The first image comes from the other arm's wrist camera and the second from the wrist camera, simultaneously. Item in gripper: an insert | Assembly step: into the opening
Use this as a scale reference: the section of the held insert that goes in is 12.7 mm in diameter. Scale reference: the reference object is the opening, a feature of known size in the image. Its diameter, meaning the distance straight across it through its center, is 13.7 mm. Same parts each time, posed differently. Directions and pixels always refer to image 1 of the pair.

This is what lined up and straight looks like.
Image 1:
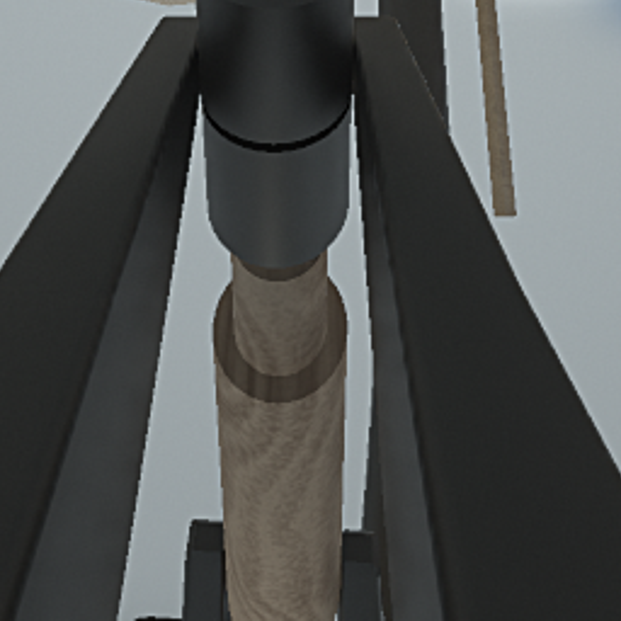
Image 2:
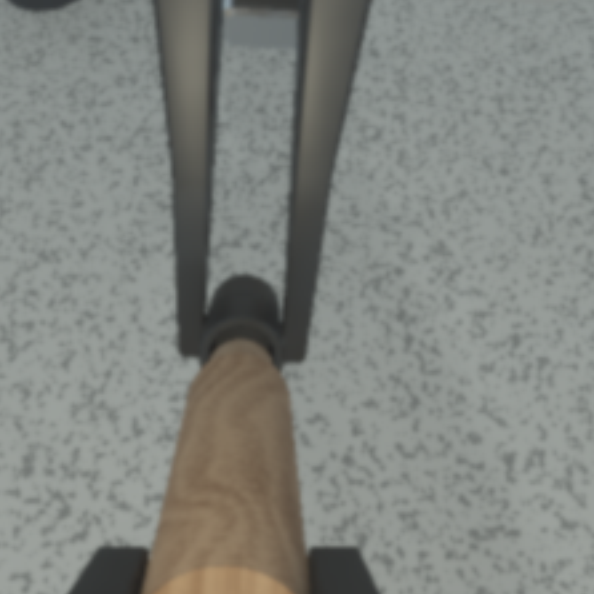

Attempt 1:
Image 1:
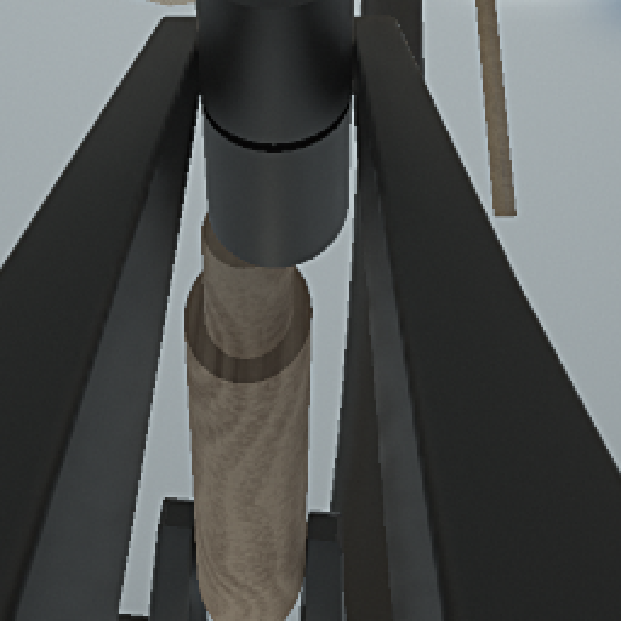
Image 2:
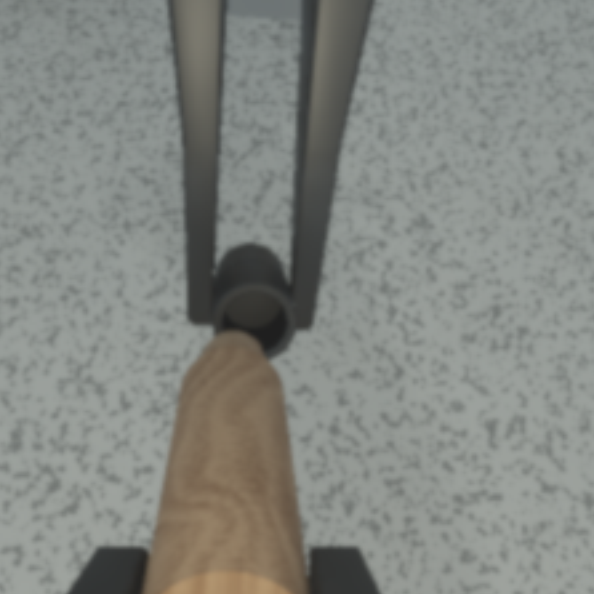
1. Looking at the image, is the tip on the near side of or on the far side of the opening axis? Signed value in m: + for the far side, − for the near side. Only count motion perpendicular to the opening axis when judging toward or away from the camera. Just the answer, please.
+0.0047
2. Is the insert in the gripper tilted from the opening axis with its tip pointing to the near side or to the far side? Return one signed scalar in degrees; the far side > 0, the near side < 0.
0
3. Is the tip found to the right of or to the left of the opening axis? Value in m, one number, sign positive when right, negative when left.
-0.0042
